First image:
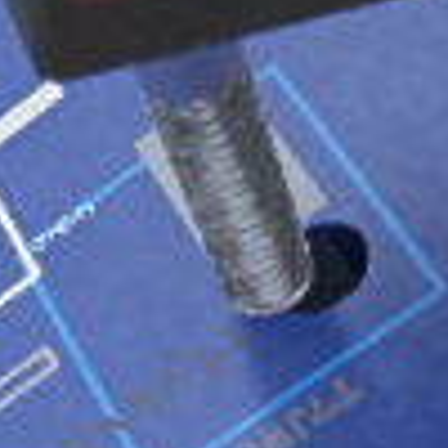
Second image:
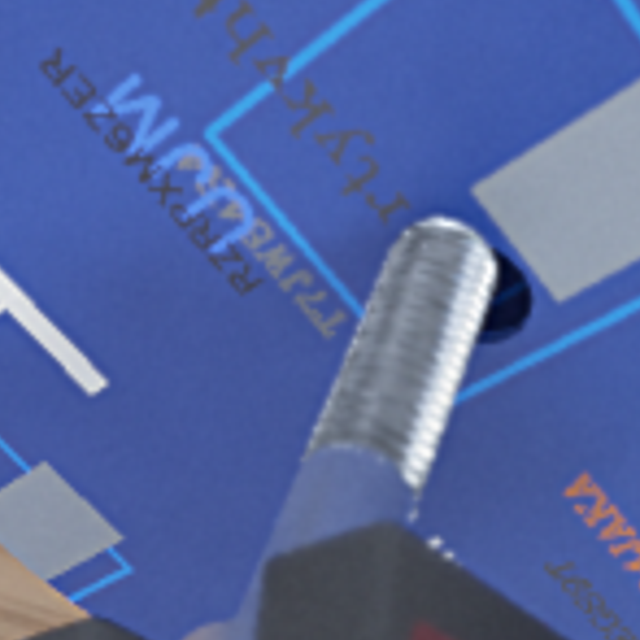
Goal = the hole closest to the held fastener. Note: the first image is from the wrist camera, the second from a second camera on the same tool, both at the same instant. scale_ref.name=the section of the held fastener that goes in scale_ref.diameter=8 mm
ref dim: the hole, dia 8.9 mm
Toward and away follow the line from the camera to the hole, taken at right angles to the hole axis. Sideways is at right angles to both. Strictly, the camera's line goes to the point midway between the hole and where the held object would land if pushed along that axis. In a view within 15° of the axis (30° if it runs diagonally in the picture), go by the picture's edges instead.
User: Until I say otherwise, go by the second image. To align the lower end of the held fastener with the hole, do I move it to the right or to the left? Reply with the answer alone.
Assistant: Right
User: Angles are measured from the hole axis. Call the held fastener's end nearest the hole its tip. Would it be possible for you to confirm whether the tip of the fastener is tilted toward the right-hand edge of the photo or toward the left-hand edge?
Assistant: It is tilted toward the left-hand edge.
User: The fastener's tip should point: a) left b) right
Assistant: b
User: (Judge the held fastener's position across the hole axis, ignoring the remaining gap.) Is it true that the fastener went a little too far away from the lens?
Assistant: No
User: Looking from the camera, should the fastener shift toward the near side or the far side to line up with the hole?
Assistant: Far side
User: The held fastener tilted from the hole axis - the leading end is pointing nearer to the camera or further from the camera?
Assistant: Nearer
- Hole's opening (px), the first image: (318, 266)
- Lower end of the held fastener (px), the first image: (269, 278)
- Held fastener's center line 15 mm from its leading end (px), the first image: (222, 151)
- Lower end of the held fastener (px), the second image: (445, 261)
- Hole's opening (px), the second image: (475, 294)
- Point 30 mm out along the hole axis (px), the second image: (344, 556)
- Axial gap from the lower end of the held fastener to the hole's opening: 0.1 cm
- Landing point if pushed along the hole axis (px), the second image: (451, 250)
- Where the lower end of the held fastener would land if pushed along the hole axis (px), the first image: (274, 288)
